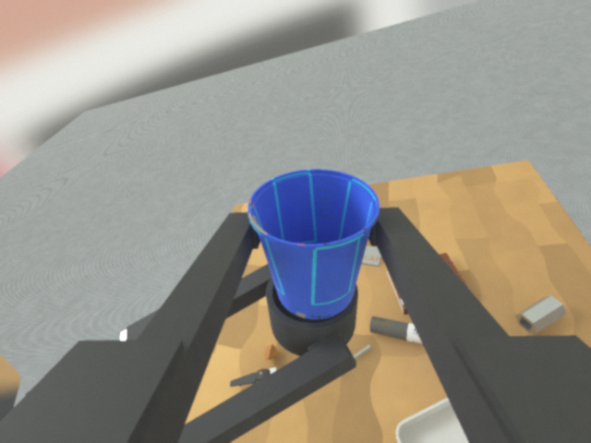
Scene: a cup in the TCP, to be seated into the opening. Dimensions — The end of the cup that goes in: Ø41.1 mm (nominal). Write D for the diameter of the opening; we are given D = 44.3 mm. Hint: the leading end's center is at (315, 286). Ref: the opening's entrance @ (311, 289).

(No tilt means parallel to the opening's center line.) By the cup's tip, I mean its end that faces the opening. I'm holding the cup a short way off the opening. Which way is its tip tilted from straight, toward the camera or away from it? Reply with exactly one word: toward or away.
away
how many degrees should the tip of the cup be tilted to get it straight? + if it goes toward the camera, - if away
+2.3°
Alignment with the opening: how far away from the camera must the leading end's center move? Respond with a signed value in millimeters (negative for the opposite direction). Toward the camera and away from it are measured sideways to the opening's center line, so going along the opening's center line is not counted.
2.6
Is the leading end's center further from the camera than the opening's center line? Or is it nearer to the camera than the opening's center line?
nearer
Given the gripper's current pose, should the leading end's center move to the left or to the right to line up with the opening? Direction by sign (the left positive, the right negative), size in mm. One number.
2.1
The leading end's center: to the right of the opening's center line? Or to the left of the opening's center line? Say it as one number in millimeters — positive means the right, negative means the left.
2.1
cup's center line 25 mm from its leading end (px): (314, 253)
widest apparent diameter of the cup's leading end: 76 px
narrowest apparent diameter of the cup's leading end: 60 px
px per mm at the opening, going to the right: 1.8
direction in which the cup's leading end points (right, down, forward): [0.06, 0.78, 0.62]
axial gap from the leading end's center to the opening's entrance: 5.1 mm
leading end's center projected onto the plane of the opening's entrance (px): (315, 292)
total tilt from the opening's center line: 2.3°
